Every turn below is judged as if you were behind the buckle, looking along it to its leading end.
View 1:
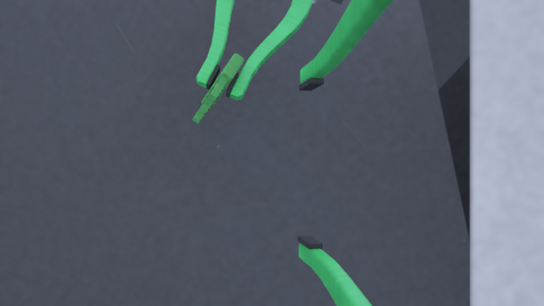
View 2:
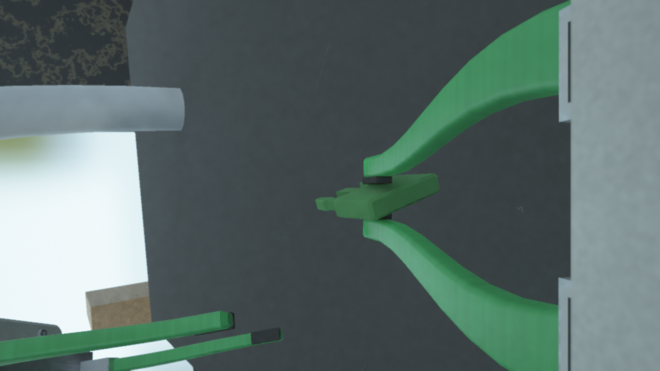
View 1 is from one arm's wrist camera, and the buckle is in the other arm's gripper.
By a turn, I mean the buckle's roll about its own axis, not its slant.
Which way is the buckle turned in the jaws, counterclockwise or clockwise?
Counterclockwise
